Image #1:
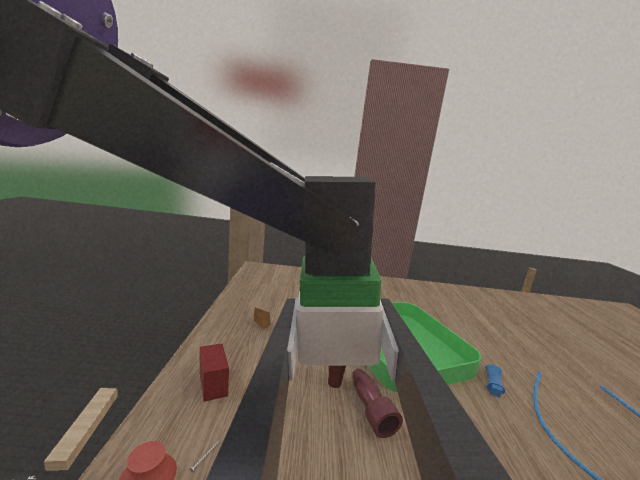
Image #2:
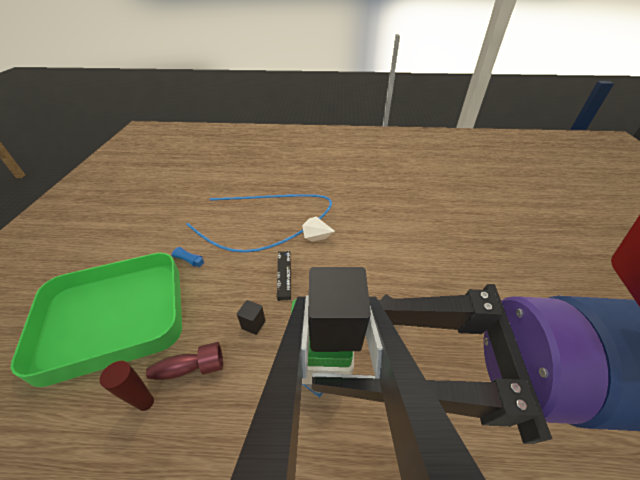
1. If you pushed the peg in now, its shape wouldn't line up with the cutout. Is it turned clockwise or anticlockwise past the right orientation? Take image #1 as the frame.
It's turned anticlockwise past it.
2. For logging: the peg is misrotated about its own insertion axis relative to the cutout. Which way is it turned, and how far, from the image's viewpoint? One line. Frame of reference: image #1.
counterclockwise 2 degrees
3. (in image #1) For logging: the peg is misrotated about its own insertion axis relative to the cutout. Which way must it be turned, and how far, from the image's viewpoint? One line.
clockwise 2 degrees
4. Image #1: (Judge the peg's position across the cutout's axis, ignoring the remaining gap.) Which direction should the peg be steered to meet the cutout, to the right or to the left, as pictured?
It should be steered to the right.
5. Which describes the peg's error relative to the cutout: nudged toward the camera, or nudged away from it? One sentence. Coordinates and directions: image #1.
It's nudged toward the camera.
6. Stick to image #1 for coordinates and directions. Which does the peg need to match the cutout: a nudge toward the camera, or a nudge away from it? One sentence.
It needs a nudge away from the camera.
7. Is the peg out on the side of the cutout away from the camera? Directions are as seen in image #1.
No
